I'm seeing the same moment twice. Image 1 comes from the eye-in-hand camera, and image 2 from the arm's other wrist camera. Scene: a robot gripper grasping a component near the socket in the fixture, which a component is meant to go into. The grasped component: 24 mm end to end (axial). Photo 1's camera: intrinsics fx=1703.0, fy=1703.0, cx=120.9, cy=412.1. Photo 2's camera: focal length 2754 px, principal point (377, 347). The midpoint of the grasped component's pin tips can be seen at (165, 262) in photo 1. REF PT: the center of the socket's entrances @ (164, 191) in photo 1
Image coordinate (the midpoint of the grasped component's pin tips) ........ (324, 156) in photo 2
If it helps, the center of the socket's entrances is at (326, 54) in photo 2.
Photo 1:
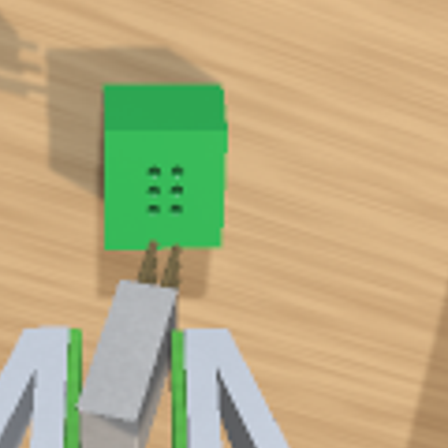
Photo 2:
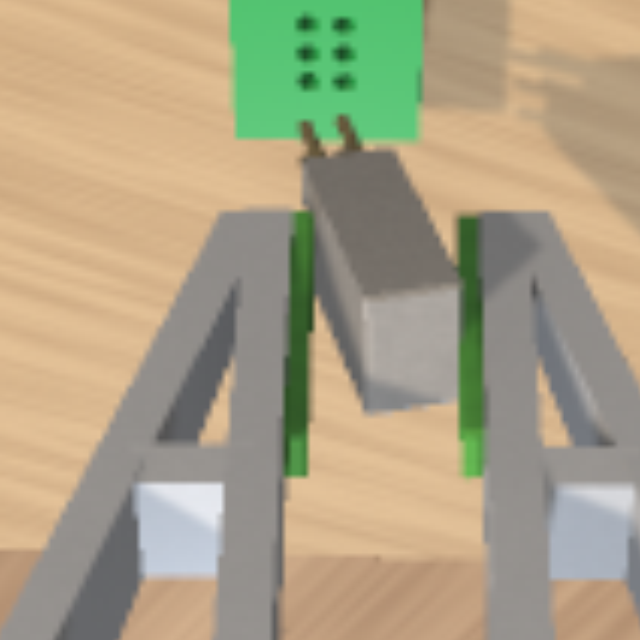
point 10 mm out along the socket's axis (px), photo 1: (168, 245)
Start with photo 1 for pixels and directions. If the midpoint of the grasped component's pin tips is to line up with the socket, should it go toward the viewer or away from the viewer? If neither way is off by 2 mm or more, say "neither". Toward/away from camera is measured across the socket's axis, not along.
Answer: neither
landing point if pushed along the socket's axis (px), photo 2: (331, 46)
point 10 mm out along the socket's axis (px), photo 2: (319, 145)
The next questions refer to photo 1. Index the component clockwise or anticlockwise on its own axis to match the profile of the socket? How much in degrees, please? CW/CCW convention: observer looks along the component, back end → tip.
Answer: 0 deg
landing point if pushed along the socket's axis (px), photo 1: (161, 197)
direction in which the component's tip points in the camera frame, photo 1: [0.25, -0.77, 0.58]
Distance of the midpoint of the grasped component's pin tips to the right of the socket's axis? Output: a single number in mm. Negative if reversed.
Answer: -0.5
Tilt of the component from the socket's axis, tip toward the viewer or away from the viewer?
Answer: toward
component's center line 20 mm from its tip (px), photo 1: (118, 406)
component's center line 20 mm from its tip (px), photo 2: (397, 314)
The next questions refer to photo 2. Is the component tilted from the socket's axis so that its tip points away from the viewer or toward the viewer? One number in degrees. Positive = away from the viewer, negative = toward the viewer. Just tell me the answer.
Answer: 12
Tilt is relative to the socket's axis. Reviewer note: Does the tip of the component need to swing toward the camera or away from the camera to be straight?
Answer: The tip needs to swing 12° toward the camera.
